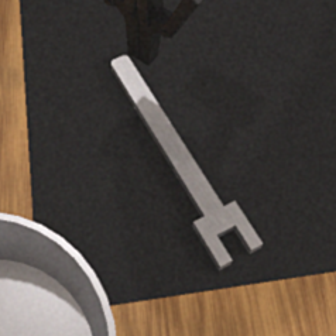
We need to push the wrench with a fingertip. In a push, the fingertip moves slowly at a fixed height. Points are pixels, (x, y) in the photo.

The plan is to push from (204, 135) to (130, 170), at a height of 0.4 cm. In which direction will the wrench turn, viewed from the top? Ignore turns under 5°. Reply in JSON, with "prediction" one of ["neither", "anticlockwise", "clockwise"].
{"prediction": "anticlockwise"}
